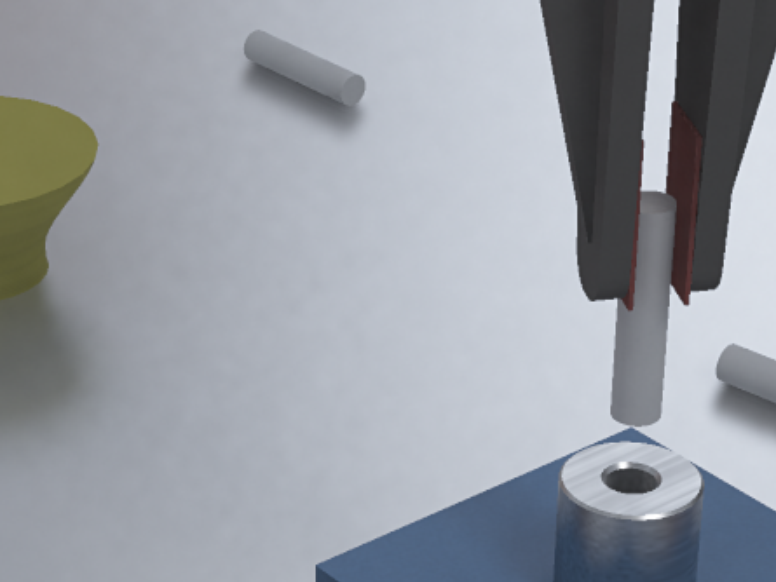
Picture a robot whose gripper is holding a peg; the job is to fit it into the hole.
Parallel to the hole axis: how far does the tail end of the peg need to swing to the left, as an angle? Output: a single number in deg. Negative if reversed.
0.0

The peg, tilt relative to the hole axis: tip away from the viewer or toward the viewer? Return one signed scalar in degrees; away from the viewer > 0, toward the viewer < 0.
0.0
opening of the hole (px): (631, 478)
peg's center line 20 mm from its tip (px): (645, 275)
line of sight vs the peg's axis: 59.4 degrees
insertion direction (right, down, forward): [0.02, 0.86, 0.51]
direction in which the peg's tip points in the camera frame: [0.02, 0.86, 0.51]
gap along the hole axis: 9.7 mm
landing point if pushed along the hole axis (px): (631, 478)
